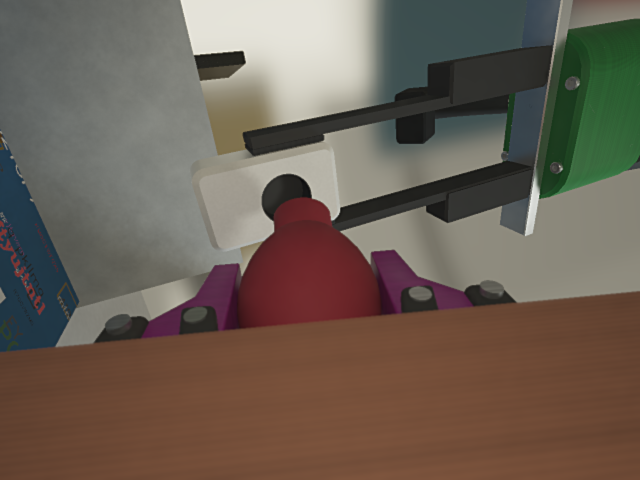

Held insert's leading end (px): (302, 215)
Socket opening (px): (287, 199)
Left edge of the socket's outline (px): (262, 202)
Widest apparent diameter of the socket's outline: 51 px
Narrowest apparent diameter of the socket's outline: 47 px
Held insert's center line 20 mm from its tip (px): (307, 274)
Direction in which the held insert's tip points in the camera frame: [-0.10, -0.83, 0.55]
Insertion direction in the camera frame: [-0.37, -0.39, 0.84]
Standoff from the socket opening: 15.7 mm
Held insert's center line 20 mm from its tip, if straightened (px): (327, 241)
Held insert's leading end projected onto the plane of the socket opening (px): (287, 199)
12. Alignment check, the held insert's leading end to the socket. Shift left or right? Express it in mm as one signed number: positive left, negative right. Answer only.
-0.1
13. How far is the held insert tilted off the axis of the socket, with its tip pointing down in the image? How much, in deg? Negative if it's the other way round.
-32
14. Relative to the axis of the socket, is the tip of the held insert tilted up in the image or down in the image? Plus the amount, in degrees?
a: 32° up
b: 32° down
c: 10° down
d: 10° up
a
